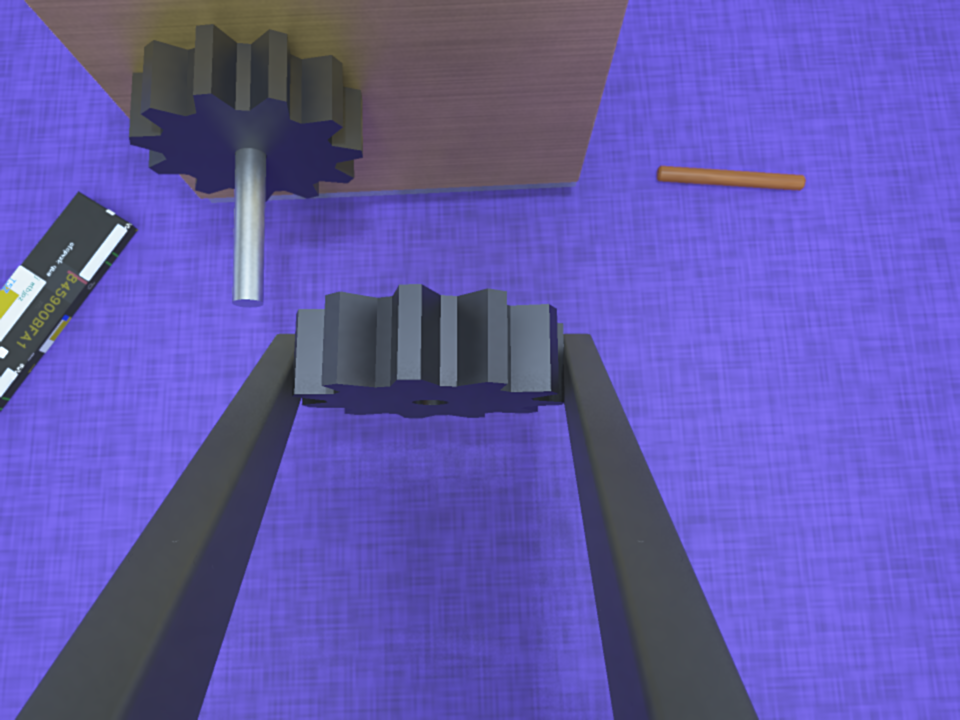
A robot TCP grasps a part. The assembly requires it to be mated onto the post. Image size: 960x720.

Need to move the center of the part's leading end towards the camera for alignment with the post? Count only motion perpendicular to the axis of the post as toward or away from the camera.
no
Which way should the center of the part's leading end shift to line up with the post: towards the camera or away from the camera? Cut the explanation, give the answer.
away
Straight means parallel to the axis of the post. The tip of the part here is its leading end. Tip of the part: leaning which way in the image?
Right
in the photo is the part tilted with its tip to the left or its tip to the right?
right
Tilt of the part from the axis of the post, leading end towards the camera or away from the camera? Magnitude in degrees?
1.1° towards
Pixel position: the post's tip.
x=247, y=303
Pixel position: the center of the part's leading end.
x=431, y=323
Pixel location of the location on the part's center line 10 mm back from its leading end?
x=430, y=375
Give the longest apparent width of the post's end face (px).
32
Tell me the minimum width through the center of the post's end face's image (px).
9
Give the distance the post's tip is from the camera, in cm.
16.7 cm
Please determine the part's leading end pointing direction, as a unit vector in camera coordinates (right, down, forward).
[0.00, -0.98, 0.20]
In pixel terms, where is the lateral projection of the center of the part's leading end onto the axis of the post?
x=246, y=353
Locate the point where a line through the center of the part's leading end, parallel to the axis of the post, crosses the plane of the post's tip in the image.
x=429, y=268
